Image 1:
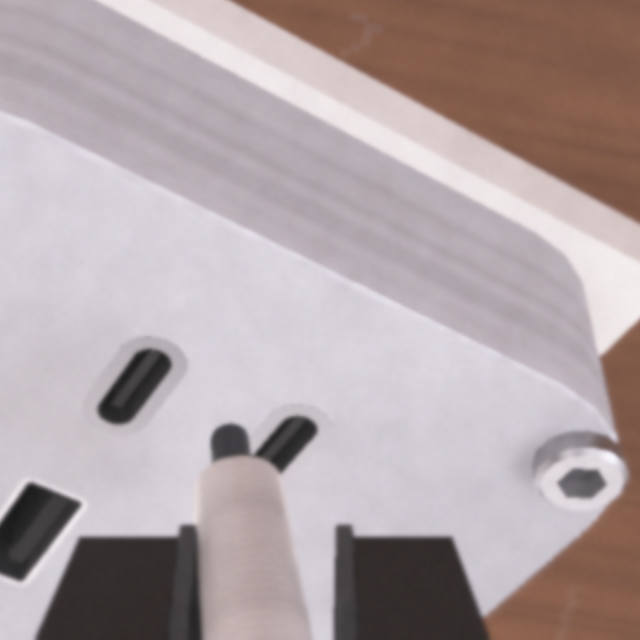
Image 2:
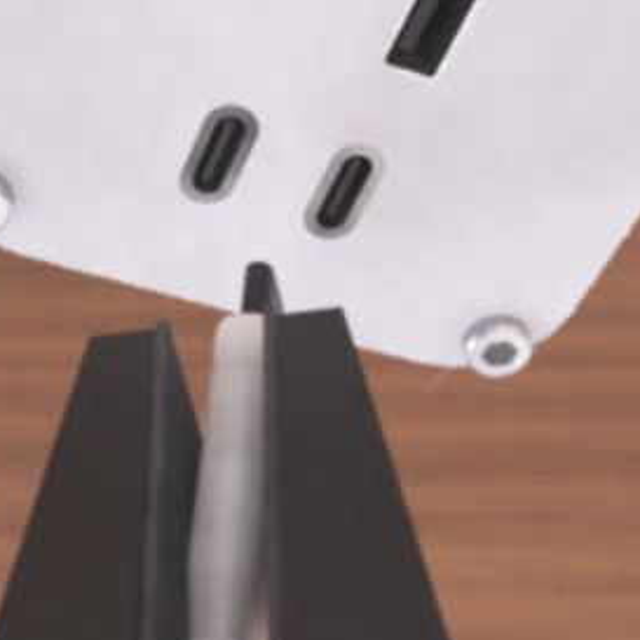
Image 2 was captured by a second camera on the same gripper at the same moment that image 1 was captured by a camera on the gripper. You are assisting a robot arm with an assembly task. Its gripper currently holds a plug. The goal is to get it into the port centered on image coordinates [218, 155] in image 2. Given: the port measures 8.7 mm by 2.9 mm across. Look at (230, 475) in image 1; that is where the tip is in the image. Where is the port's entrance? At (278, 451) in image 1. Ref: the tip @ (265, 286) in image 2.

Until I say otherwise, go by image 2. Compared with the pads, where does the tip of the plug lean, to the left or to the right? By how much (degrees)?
7° right
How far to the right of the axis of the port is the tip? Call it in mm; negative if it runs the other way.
3.4
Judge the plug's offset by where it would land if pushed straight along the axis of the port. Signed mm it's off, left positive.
-3.4 mm
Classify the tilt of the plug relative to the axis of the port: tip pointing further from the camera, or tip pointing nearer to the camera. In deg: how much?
15° nearer
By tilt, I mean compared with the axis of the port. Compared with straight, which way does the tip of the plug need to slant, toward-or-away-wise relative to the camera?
Away from the camera
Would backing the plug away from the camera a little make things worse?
Yes
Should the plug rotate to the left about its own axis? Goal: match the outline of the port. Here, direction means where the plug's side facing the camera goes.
no
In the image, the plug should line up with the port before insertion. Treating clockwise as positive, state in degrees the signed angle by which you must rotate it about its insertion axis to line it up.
+31°
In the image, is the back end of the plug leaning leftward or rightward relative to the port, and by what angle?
Leftward, 8°
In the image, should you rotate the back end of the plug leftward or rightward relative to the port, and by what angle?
Rightward, 8°
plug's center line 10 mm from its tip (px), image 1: (243, 577)
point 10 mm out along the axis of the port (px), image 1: (269, 562)
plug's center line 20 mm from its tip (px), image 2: (243, 492)
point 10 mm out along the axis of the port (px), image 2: (221, 224)
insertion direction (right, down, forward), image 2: [-0.01, -0.66, 0.75]
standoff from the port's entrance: 9.4 mm
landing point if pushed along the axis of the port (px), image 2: (260, 221)
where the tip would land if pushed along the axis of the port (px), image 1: (242, 373)
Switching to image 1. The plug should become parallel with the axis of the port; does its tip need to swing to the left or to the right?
right
